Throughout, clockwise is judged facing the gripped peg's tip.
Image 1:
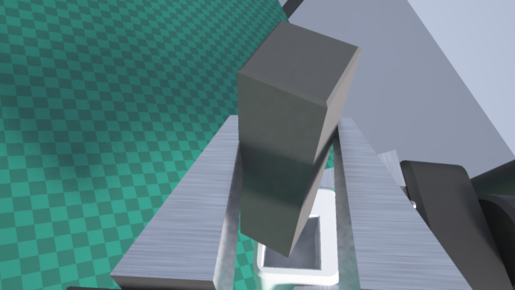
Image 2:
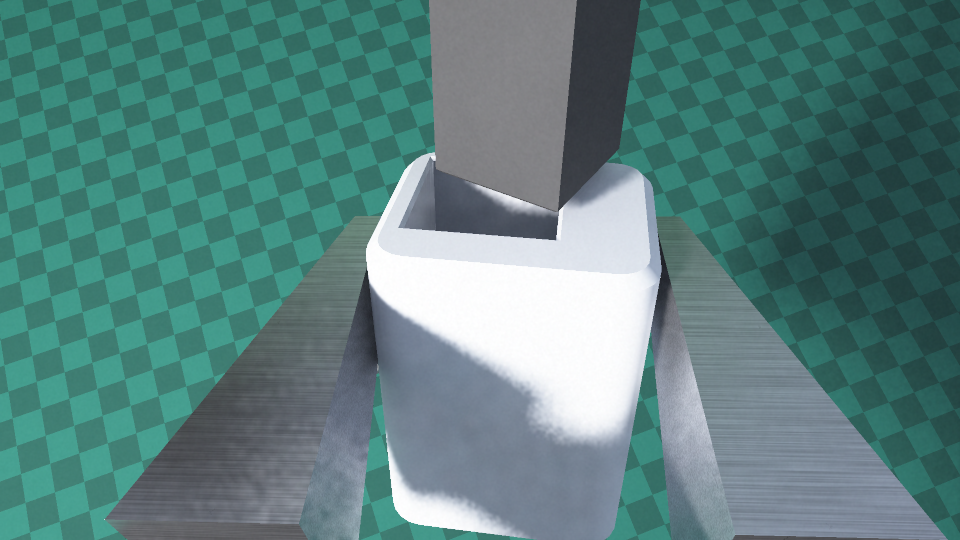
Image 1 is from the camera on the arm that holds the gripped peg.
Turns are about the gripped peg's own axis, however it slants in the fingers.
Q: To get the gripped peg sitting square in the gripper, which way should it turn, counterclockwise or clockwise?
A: clockwise
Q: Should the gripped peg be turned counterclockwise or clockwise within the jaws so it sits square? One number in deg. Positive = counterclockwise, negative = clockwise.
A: -24.3
